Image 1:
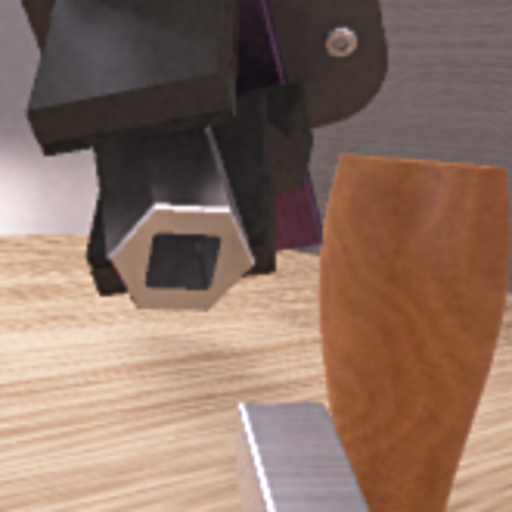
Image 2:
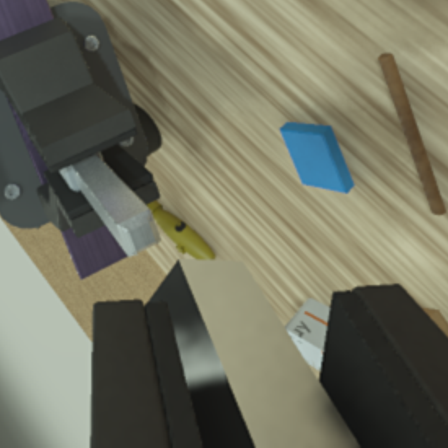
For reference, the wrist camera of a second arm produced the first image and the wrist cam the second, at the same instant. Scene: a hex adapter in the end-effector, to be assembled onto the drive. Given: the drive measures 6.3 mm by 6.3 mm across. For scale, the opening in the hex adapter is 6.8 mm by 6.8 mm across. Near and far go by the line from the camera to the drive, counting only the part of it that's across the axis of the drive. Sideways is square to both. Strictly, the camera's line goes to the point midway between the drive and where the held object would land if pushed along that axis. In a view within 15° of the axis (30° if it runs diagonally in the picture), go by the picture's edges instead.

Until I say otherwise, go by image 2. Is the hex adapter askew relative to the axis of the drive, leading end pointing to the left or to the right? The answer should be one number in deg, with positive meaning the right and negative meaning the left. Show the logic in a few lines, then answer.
Leading end at (205, 310)
10 mm back along its center line: (232, 375)
If it were straight, that would be at (254, 369)
The difference has a component of 20.5 px to the left
At about 10.48 px/mm, that's 20.5 / 10.48 = 2.0 mm
Its rear end leans asin(2.0 / 10) = 12° that way, so its leading end points to the right
=> 12

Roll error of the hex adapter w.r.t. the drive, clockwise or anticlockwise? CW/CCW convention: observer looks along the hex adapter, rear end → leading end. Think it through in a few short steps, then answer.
Across its leading end, its midline runs from (155, 334) to (255, 286)
Matched to the drive, that would run from (153, 329) to (257, 291)
So it's rolled about 6° anticlockwise
=> anticlockwise

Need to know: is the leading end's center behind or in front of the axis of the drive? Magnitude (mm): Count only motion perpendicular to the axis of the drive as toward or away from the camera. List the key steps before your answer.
Image 2: leading end at (205, 310), drive at (142, 236)
Image 1: leading end at (182, 262), drive at (276, 430)
Let g be the gap along the axis, d the offset away from image 2's camera, and s the offset to the right in image 2
s ≈ 0.1 mm
In image 2 it looks 10.5 mm out along the axis: 0.54 g + 0.84 d = 10.5
In image 1 it looks 17.5 mm out along the axis: 0.59 g - 0.47 d - 0.66 s = 17.5
Solving: g = 26.3 mm, d = -4.4 mm
=> 4.4 mm in front

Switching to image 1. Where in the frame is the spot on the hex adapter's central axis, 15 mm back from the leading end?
(162, 177)

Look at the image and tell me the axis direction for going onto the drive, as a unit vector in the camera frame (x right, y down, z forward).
[0.02, 0.33, -0.94]

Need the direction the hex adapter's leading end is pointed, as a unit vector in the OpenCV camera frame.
[0.07, 0.53, -0.85]

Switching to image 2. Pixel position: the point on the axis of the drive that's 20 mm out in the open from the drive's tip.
(199, 305)

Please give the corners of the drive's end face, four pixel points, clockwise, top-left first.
(123, 230), (151, 216), (161, 243), (133, 257)

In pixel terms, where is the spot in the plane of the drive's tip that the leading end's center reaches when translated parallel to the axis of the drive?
(127, 217)

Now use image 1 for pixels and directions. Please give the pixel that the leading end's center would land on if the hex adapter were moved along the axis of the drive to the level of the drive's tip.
(219, 417)

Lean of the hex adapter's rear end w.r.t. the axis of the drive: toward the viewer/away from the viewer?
toward

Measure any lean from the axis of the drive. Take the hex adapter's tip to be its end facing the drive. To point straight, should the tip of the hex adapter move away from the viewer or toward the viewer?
toward
